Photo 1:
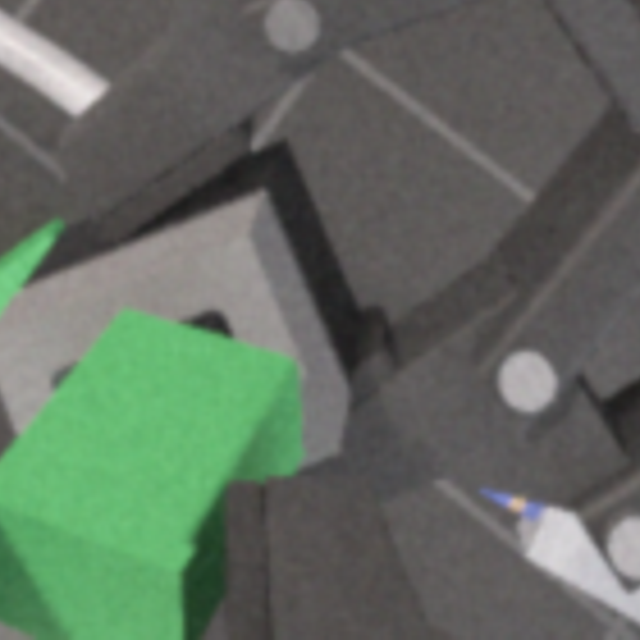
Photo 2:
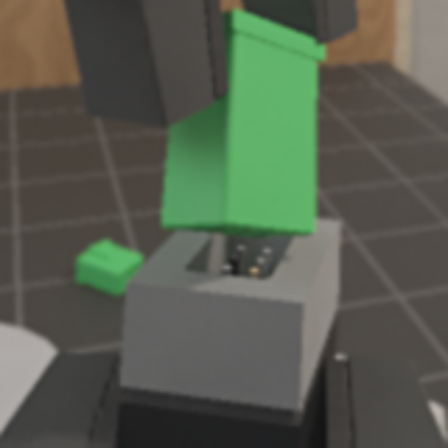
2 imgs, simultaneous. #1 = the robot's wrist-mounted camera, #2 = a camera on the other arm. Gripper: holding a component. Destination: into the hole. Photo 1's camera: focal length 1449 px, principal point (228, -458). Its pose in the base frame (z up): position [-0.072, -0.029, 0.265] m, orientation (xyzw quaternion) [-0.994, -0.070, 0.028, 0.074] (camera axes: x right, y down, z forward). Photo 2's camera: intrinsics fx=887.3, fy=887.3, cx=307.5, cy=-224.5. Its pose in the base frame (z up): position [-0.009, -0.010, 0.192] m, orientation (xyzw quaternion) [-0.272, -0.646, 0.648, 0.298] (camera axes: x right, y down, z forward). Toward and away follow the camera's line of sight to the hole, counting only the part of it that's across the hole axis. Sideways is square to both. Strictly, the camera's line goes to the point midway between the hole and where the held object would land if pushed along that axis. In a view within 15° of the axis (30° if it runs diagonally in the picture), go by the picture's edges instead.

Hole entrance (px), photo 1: (155, 395)
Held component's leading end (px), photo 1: (210, 380)
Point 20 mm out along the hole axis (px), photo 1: (86, 553)
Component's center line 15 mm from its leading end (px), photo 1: (107, 533)
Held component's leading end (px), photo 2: (240, 232)
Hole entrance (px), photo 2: (244, 248)
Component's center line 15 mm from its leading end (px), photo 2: (247, 77)
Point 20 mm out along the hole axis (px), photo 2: (253, 53)
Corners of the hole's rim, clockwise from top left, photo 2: (223, 221), (299, 229), (269, 280), (181, 270)
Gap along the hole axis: 3.5 mm
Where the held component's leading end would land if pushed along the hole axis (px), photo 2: (238, 269)
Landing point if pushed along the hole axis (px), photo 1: (219, 357)
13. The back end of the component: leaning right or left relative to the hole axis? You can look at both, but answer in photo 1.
Left
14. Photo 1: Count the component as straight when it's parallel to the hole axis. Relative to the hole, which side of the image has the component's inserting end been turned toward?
Right
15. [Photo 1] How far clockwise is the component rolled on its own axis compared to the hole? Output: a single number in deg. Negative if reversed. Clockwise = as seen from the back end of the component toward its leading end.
25
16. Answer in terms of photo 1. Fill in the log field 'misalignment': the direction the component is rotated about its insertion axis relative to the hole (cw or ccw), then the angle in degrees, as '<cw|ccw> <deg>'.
cw 25
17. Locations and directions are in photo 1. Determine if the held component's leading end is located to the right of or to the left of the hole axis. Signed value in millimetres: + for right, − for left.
3.4
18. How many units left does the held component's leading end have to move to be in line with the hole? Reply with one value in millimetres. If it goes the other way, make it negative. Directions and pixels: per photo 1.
3.4
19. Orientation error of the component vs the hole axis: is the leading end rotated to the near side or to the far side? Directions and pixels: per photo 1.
Near side
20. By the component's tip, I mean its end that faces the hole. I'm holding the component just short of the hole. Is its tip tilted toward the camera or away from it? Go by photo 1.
Toward the camera.
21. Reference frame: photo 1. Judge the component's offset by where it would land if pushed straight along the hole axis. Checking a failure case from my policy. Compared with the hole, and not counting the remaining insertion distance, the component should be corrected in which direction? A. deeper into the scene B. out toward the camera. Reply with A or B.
A
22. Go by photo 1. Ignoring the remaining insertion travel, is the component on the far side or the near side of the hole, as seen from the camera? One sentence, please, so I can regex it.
It is on the near side.
